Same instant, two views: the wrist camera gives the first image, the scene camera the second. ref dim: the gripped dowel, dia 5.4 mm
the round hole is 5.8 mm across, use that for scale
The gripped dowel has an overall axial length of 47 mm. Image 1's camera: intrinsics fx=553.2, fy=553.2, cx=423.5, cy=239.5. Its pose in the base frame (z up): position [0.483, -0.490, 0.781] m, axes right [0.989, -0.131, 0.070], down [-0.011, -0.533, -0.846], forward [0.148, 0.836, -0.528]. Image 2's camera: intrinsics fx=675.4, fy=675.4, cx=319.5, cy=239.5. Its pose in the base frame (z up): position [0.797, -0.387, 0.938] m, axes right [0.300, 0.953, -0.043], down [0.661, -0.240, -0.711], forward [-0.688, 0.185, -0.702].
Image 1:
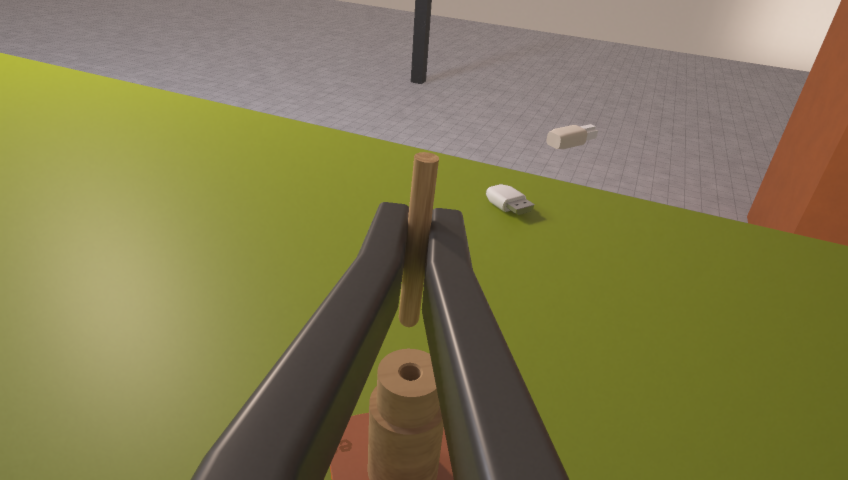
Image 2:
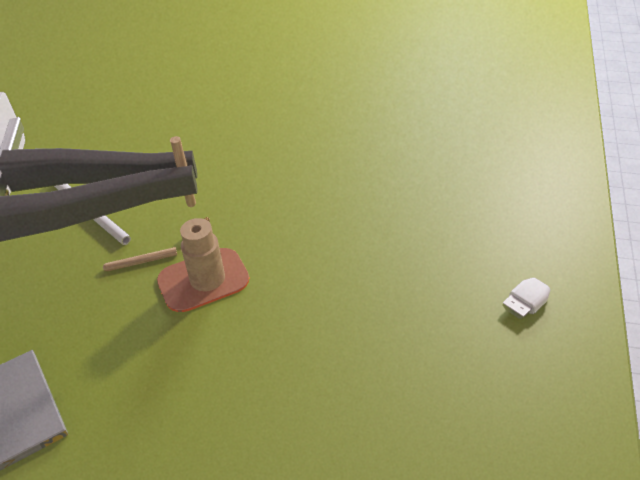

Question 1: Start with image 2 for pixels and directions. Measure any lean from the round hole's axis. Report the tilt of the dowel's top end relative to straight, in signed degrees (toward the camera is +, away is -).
+2°
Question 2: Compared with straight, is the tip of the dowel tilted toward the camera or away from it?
The tip is tilted 2° away from the camera.
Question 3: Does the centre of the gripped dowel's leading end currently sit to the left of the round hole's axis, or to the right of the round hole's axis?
right
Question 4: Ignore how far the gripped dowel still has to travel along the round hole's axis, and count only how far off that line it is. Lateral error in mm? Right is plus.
0.8 mm
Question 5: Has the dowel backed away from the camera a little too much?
Yes
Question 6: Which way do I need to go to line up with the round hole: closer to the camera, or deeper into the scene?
Closer to the camera.
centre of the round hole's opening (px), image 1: [410, 371]
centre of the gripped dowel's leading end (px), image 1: [408, 324]
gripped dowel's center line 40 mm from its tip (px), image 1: [423, 187]
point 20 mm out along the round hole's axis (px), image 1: [415, 315]
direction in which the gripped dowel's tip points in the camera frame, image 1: [-0.10, 0.84, 0.53]
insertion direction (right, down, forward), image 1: [-0.07, 0.85, 0.53]
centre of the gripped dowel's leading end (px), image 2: [191, 206]
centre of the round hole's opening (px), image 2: [195, 228]
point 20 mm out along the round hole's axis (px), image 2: [189, 203]
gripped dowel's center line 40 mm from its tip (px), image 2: [177, 150]
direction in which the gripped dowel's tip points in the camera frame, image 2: [0.05, 0.69, 0.72]
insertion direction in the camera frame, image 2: [0.04, 0.71, 0.70]
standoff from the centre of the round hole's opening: 16.2 mm
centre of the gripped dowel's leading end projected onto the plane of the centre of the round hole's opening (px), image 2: [196, 226]
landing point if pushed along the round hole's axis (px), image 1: [404, 369]
